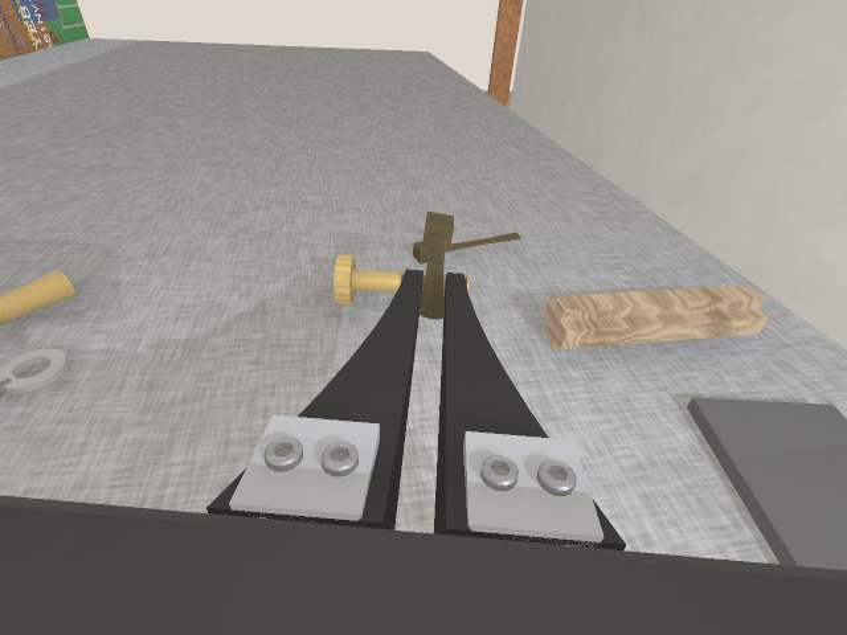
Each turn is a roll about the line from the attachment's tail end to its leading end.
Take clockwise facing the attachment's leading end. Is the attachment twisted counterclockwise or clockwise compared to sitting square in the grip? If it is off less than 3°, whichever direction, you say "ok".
Counterclockwise

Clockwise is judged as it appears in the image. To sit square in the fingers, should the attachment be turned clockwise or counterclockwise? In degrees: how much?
Counterclockwise, 5°
